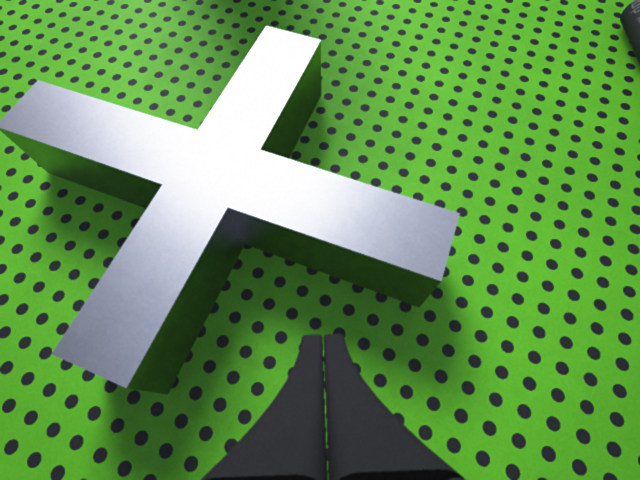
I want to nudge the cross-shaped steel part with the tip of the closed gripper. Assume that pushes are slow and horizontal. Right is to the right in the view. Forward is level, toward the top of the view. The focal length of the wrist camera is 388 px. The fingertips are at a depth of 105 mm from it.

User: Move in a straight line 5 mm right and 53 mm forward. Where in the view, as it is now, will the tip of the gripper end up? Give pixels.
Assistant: (339, 189)

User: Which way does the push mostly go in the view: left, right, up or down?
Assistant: up

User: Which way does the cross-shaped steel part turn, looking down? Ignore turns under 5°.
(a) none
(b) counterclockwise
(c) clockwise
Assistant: b
